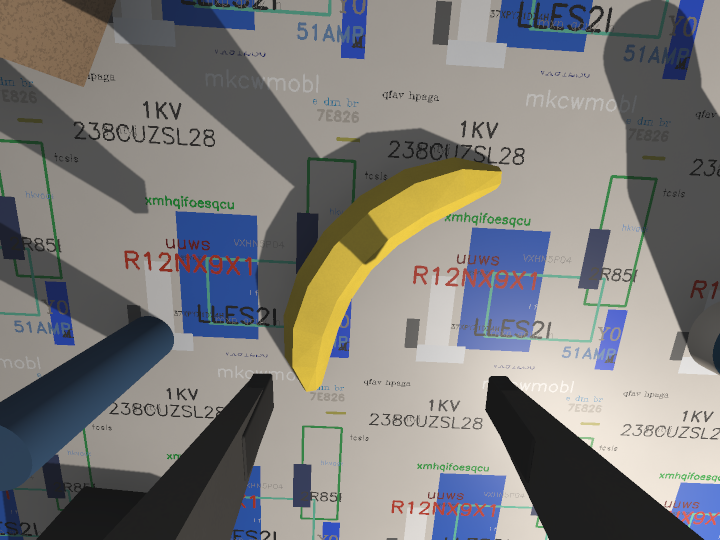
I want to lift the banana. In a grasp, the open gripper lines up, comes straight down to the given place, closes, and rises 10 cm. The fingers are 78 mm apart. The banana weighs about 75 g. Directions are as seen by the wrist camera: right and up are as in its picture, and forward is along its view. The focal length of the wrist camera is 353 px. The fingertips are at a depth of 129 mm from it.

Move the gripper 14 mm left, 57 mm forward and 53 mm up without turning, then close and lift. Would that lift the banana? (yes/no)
yes
